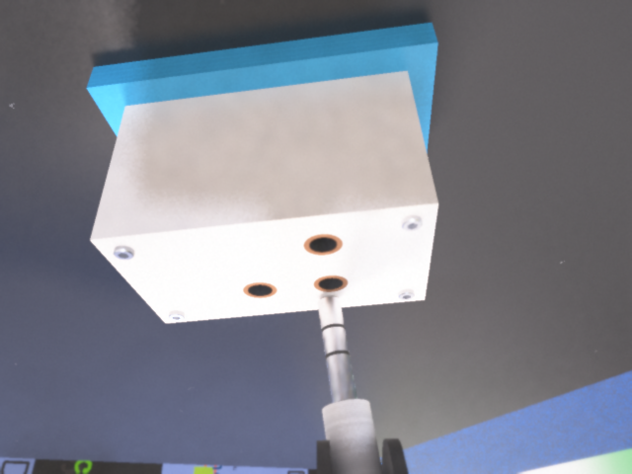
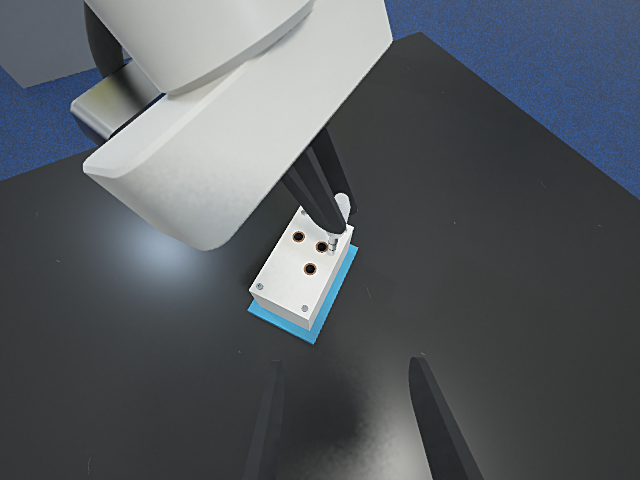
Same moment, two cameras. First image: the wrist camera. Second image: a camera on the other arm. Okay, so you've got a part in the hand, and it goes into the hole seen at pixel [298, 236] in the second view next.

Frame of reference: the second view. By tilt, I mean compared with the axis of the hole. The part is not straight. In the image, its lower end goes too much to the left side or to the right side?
left

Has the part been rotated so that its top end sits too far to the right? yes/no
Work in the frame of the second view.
yes

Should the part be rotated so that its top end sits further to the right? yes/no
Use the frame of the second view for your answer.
no

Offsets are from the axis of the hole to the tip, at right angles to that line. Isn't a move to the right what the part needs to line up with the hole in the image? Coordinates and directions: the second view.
No

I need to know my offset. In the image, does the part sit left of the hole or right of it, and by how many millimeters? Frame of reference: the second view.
Right of it, 23.9 mm

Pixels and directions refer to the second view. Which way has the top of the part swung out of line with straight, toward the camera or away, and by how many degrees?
Away from the camera, 4°

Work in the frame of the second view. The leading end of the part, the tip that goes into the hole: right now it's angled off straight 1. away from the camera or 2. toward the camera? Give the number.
2

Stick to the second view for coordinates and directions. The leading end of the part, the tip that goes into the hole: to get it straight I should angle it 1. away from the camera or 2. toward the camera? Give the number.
1

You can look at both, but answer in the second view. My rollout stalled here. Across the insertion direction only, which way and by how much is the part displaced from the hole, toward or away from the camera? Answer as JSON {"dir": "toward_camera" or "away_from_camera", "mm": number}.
{"dir": "toward_camera", "mm": 13.4}
